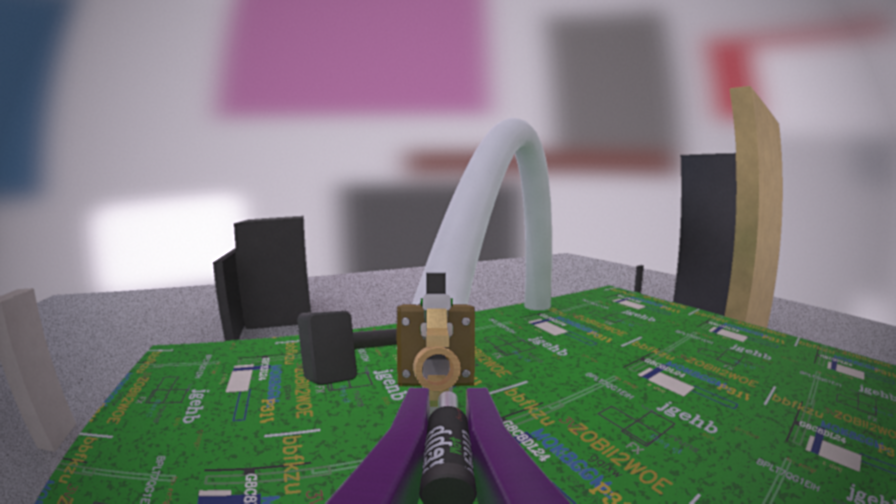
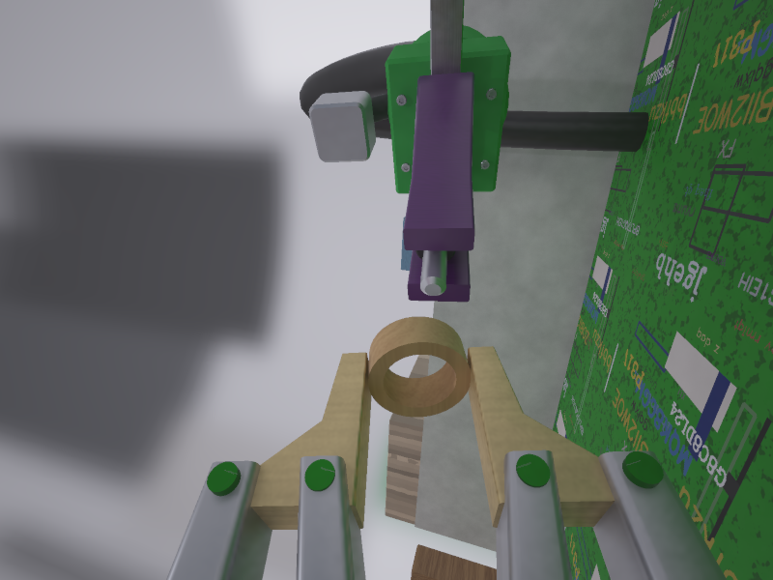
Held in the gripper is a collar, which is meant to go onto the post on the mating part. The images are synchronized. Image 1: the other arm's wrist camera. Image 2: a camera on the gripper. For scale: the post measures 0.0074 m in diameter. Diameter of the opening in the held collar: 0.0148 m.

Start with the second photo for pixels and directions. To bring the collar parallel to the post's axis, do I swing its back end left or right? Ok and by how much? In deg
9° left

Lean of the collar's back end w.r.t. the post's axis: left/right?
Right

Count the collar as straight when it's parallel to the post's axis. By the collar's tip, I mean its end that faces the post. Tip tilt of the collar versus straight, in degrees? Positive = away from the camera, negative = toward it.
+12°

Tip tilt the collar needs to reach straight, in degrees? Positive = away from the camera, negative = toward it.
-12°

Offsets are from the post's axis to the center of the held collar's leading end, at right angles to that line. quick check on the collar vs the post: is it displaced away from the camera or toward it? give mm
toward the camera, 4.3 mm
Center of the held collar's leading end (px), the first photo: [438, 369]
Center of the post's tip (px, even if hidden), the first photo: [448, 398]
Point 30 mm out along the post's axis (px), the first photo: [448, 371]
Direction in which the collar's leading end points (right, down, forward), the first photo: [0.20, -0.17, -0.97]
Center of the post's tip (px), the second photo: [432, 289]
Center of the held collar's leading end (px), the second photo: [416, 353]
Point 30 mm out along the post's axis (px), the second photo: [427, 381]
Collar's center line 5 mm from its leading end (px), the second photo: [418, 369]
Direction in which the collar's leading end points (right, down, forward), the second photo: [-0.02, -0.53, 0.85]
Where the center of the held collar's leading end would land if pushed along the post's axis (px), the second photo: [423, 277]
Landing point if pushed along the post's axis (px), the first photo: [436, 392]
